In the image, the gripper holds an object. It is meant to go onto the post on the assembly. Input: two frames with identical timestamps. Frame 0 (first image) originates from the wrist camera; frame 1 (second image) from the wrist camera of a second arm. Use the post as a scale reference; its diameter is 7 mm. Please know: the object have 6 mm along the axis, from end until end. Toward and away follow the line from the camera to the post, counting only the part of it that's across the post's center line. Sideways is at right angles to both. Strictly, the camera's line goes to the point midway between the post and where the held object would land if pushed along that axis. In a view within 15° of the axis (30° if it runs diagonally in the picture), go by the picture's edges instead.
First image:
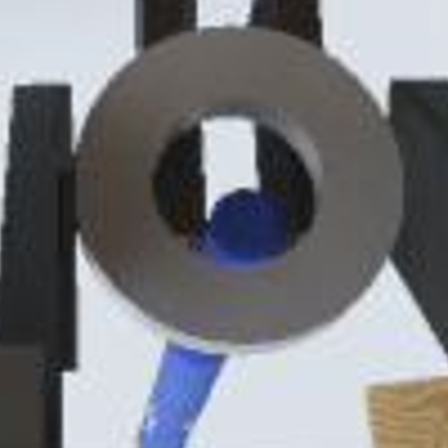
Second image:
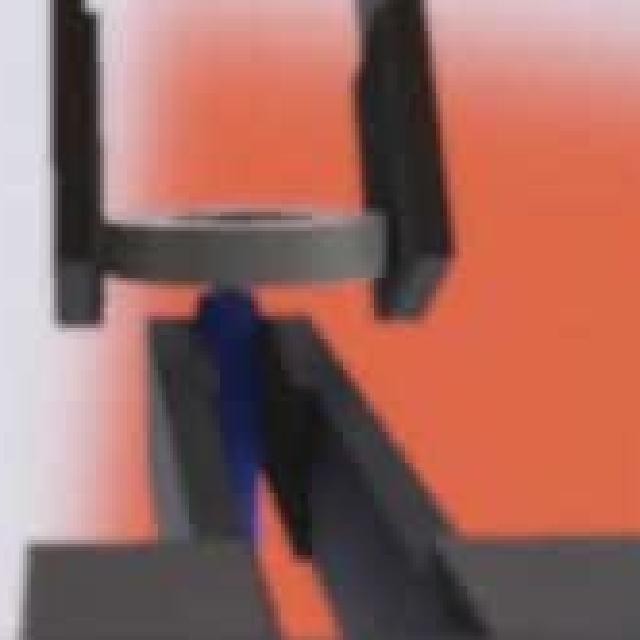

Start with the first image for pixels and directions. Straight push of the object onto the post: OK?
Yes. It's lined up and straight, so push it straight on.

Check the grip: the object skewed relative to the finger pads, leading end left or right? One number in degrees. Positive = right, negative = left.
0

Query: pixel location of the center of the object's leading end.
[232, 197]

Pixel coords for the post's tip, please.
[246, 221]

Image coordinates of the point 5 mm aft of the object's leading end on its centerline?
[236, 183]

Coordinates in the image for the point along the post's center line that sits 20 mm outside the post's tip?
[269, 164]

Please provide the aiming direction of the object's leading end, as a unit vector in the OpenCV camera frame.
[0.04, 0.31, 0.95]

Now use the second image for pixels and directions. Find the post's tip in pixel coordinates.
[227, 292]

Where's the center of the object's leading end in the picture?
[242, 272]

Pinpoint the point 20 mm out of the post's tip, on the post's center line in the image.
[226, 107]

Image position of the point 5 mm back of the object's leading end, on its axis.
[242, 226]

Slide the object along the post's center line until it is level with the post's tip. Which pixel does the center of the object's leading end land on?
[242, 294]

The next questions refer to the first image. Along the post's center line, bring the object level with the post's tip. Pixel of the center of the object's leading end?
[229, 203]
